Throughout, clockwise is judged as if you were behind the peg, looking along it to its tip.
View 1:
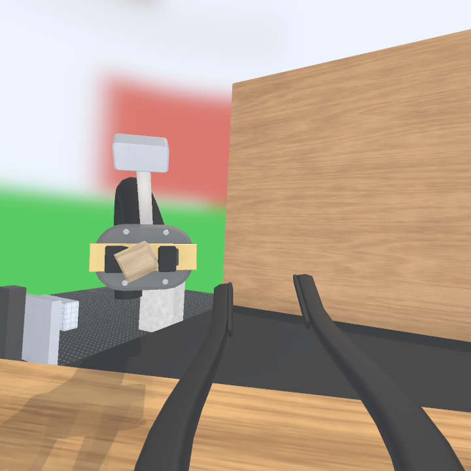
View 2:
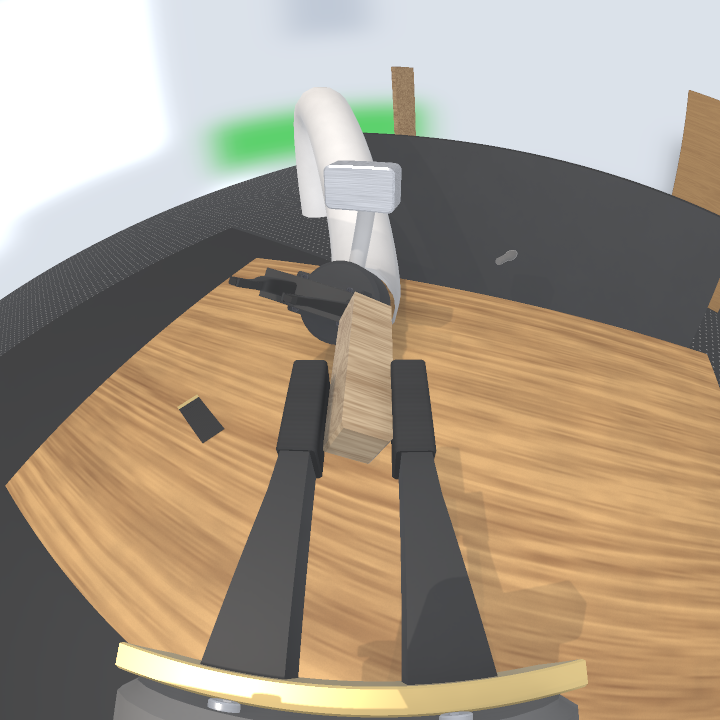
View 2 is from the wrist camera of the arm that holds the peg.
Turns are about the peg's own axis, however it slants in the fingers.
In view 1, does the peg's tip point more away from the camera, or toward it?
Toward

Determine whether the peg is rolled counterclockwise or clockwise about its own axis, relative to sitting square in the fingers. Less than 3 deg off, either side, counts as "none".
Clockwise

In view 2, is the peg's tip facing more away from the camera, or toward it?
Away
